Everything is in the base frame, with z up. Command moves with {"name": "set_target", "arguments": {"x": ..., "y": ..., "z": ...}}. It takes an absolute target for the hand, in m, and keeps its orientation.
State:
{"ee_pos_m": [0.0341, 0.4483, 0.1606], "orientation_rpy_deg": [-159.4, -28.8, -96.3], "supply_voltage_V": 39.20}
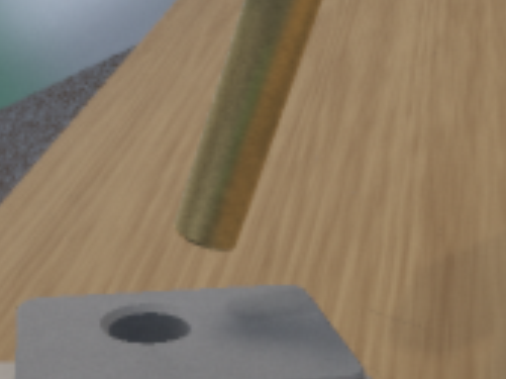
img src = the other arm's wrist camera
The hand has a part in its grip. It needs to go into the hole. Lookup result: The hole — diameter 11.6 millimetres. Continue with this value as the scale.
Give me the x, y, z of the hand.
[0.0341, 0.4483, 0.1606]
